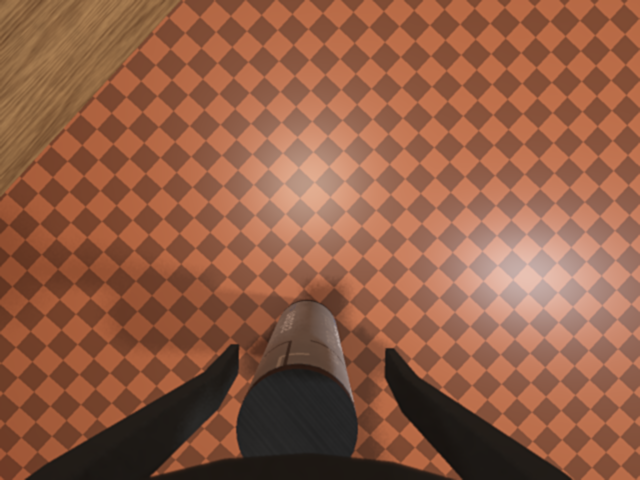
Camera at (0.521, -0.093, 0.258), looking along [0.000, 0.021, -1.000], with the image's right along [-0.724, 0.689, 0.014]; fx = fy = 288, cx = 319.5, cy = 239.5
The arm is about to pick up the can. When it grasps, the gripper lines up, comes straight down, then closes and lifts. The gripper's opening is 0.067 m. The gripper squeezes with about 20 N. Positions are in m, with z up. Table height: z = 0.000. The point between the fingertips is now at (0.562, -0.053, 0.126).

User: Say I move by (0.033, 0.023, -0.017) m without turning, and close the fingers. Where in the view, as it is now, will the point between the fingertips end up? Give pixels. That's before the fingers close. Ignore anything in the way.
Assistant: (297, 423)

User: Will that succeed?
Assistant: Yes.

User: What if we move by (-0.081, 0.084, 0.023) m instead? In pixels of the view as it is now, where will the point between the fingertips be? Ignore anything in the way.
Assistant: (611, 397)

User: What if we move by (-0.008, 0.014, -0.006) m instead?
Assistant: (345, 365)

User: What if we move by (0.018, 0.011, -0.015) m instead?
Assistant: (302, 389)

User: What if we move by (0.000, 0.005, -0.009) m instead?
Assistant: (320, 360)
